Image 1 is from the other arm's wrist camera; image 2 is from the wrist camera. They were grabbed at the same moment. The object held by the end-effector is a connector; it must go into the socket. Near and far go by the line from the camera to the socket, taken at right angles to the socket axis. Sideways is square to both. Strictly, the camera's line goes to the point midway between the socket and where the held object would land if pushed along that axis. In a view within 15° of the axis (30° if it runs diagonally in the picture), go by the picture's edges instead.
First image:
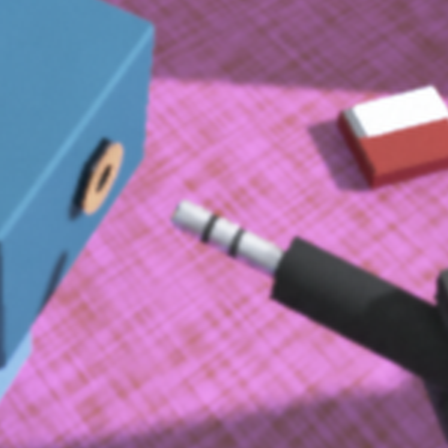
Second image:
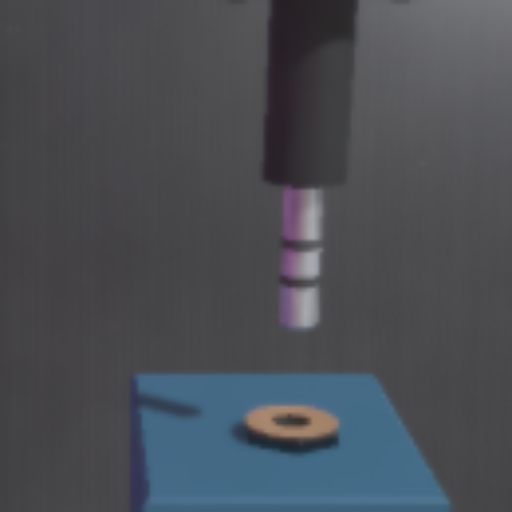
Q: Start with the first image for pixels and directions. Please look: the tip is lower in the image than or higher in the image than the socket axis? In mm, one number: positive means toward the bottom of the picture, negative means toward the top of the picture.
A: 0
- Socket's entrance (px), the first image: [103, 178]
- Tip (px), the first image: [175, 211]
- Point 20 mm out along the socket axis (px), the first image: [252, 255]
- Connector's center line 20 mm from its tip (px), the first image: [332, 291]
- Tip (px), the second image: [297, 326]
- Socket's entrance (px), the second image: [291, 421]
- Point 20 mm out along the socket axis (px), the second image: [301, 218]
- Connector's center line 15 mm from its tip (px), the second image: [305, 168]
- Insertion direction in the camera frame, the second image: [0.00, 0.94, 0.33]
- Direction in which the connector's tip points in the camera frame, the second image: [0.00, 0.94, 0.33]
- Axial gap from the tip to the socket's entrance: 10 mm
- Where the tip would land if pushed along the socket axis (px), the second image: [292, 422]
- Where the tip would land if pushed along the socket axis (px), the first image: [105, 175]
